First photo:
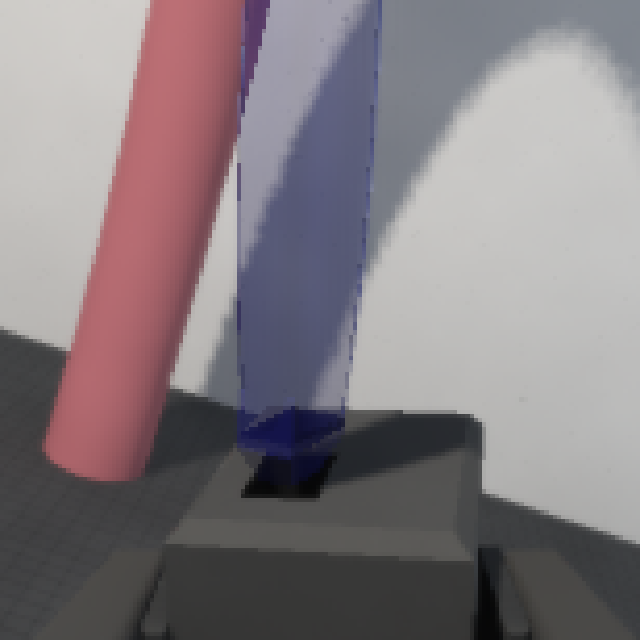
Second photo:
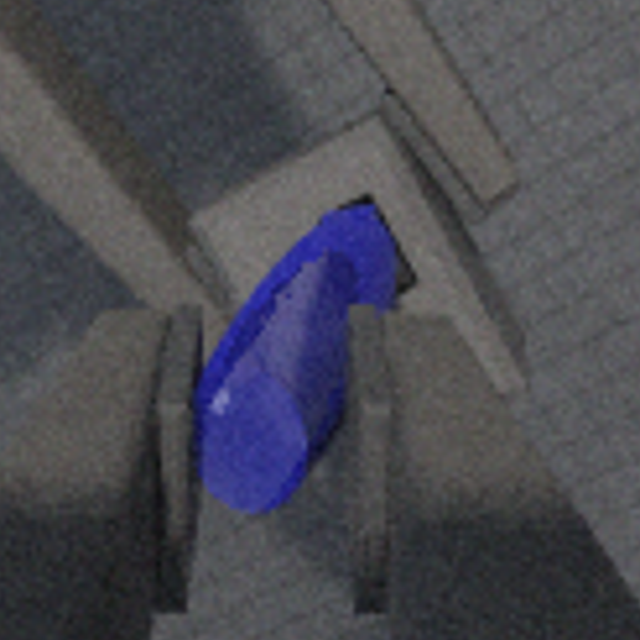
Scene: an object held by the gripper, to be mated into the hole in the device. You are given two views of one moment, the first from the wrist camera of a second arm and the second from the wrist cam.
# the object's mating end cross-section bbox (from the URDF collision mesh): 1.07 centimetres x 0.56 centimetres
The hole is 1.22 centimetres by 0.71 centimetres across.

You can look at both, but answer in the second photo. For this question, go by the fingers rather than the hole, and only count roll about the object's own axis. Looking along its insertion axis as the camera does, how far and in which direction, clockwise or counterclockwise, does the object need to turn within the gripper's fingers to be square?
It needs to turn 13° clockwise in the fingers.
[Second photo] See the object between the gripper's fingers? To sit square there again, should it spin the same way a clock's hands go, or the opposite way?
It should spin the same way as a clock's hands, by 13°.
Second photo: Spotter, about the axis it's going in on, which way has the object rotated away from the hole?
Clockwise
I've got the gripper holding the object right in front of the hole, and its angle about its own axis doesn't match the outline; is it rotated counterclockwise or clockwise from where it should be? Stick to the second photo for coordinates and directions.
It's rotated 18° clockwise from where it should be.
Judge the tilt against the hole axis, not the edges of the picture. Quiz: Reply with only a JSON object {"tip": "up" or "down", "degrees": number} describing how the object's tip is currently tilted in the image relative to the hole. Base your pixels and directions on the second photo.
{"tip": "up", "degrees": 2}
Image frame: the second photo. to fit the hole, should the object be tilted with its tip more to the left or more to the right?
left
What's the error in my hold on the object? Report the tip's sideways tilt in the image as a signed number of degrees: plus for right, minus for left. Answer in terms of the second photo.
3°
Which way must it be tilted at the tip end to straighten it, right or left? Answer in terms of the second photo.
left
